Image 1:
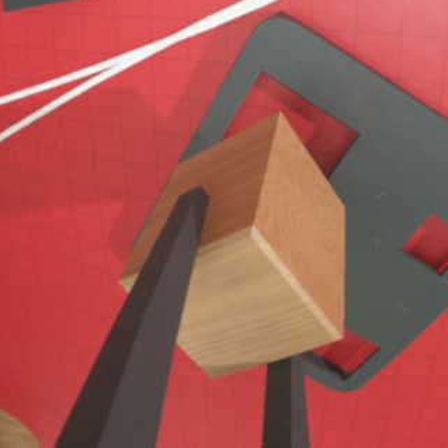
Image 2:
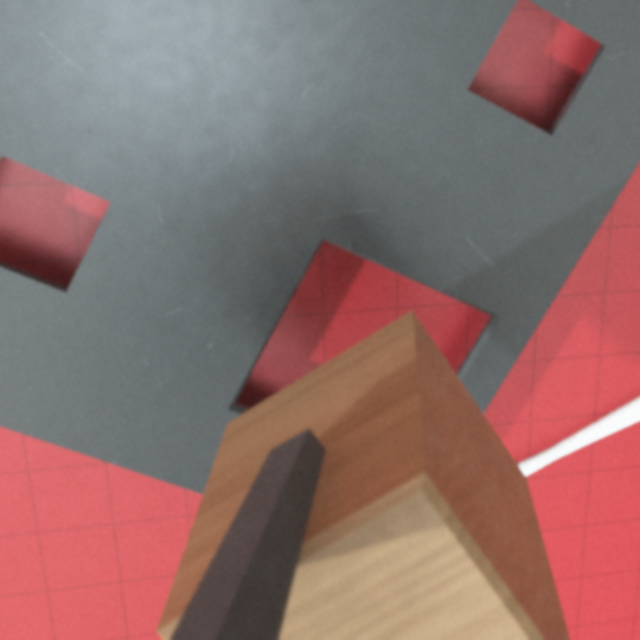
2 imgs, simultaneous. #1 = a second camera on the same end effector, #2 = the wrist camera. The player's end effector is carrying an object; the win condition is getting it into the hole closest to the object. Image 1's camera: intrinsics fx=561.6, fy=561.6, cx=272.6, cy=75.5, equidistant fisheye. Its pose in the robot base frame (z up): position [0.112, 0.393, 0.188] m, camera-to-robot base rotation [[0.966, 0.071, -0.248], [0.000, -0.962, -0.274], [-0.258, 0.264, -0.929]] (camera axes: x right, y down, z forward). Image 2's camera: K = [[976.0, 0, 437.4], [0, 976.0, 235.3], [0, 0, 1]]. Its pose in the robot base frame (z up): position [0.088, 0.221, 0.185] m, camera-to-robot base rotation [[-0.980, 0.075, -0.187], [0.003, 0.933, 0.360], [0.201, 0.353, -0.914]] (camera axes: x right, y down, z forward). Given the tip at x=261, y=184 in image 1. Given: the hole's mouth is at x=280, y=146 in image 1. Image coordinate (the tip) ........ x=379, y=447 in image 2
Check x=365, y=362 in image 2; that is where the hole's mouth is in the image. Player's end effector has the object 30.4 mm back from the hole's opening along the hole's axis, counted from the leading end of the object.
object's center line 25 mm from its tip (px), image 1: x=249, y=234
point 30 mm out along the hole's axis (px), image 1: x=256, y=183
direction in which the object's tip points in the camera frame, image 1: [0.11, -0.36, 0.93]
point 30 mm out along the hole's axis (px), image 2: x=388, y=444
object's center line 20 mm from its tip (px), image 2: x=378, y=509
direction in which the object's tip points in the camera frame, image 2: [-0.05, -0.27, 0.96]
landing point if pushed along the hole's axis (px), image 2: x=357, y=364
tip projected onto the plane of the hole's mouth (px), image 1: x=285, y=146
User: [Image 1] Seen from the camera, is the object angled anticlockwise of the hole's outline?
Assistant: No
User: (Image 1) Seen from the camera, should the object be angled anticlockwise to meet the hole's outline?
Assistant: Yes
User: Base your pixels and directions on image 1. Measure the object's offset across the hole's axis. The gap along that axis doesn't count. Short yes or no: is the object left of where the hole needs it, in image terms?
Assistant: No
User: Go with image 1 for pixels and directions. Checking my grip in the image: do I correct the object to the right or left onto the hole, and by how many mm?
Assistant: Left, 2 mm
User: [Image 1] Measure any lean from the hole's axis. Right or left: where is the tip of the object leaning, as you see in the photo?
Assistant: left
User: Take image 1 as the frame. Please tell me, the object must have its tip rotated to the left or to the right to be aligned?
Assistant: To the right.
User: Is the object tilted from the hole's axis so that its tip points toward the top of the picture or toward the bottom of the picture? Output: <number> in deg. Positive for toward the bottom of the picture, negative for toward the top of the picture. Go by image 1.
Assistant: -5.5
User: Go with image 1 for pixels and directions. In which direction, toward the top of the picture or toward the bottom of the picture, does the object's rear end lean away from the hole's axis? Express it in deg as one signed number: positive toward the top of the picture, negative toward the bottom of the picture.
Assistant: -5.5
